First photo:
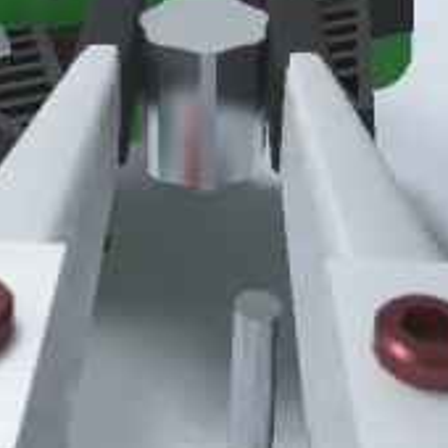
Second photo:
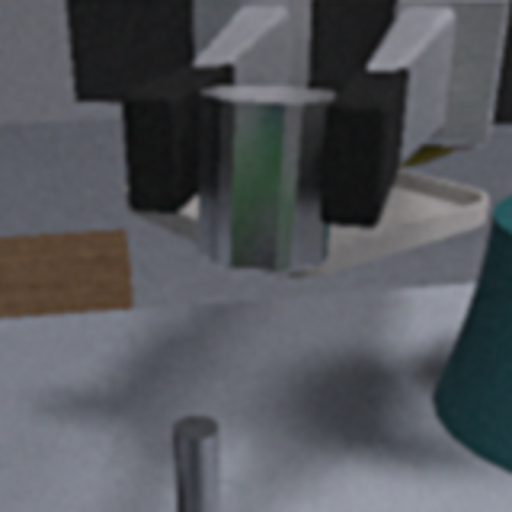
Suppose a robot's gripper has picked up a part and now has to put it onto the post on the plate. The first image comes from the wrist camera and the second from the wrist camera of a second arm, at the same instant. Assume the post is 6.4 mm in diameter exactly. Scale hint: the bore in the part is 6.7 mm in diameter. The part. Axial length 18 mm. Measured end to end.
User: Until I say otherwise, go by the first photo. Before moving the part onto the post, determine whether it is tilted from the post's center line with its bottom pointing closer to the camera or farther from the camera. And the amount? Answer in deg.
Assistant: farther, 4°
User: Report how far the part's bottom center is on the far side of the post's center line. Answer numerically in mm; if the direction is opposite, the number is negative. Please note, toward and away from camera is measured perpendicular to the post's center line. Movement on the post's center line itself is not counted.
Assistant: -4
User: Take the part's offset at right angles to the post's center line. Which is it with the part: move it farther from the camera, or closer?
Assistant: Move it farther from the camera, 4 mm.
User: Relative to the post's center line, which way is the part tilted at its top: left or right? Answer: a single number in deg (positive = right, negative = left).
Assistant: -1
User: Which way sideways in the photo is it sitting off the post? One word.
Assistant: left
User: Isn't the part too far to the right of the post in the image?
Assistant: No
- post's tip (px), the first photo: x=258, y=305
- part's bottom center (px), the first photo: x=203, y=154
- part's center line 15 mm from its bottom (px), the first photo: x=203, y=45
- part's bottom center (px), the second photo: x=262, y=253
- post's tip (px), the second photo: x=195, y=427
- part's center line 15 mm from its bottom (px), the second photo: x=269, y=123
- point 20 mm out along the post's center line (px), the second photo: x=190, y=288
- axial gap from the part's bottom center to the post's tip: 24 mm
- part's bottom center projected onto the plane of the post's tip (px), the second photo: x=259, y=423
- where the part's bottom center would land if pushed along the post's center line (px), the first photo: x=196, y=319
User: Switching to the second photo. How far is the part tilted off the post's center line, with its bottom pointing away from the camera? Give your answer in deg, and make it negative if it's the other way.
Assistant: -3
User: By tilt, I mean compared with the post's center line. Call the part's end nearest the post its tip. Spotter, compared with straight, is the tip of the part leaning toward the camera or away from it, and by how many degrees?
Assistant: Toward the camera, 3°
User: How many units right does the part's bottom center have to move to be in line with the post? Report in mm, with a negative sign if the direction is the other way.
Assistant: -9
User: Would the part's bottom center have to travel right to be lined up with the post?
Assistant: no
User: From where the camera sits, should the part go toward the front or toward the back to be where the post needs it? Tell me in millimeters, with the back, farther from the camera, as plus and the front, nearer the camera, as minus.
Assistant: -1 mm
